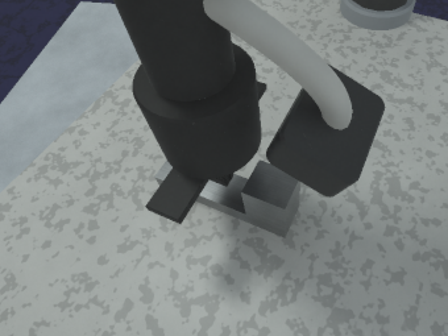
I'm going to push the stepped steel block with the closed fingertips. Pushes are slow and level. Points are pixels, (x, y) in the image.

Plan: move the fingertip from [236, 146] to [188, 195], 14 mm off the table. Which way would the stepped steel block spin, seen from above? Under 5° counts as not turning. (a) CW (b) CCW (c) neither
b
